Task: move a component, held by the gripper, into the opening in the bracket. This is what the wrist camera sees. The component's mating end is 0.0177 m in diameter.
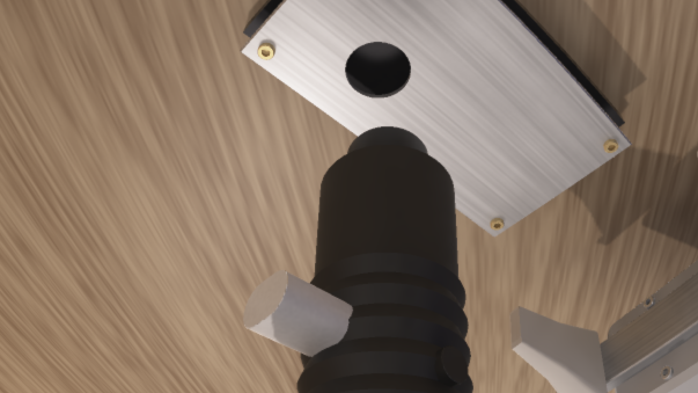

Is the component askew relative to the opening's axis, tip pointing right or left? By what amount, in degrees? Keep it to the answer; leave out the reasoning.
1 deg right

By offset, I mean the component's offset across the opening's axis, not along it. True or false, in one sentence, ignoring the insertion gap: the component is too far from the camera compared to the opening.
False, it is not too far from the camera.

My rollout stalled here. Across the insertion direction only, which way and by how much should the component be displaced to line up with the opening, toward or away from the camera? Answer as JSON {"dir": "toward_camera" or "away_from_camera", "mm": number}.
{"dir": "away_from_camera", "mm": 3}

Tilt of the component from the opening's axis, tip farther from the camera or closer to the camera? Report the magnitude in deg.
3 deg closer

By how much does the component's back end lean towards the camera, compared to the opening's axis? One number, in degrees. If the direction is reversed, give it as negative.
-3
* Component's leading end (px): (387, 156)
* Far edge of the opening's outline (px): (378, 98)
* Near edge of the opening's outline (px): (378, 41)
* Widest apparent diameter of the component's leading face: 77 px
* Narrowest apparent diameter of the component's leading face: 57 px
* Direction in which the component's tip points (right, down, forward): [0.01, -0.72, 0.69]

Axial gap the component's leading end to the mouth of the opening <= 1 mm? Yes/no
No
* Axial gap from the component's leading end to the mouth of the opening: 40 mm
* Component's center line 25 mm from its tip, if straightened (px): (388, 241)
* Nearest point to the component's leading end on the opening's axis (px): (376, 165)
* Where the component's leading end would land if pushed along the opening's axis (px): (387, 62)
